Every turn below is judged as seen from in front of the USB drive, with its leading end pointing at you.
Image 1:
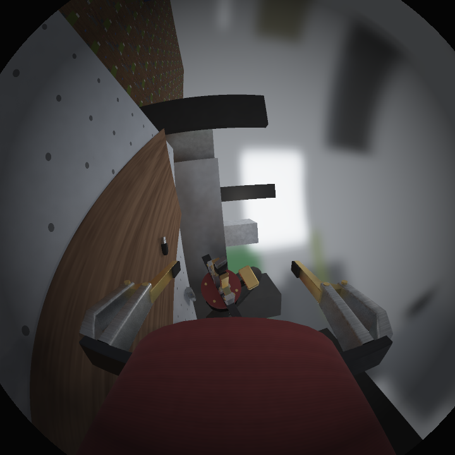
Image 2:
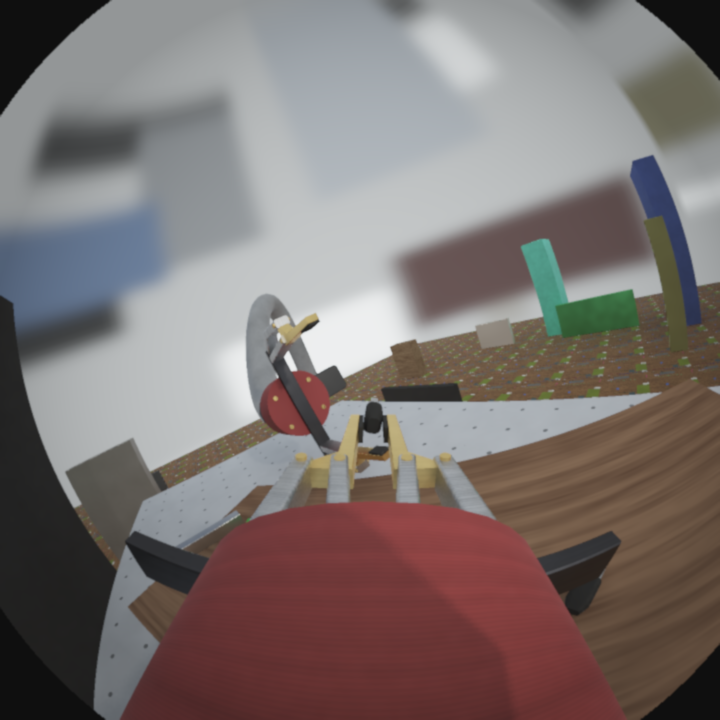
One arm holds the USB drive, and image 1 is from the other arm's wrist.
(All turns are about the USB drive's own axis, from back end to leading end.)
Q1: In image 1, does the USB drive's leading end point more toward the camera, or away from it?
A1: Toward
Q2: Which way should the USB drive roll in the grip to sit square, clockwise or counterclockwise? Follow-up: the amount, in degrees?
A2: Clockwise, 10 deg
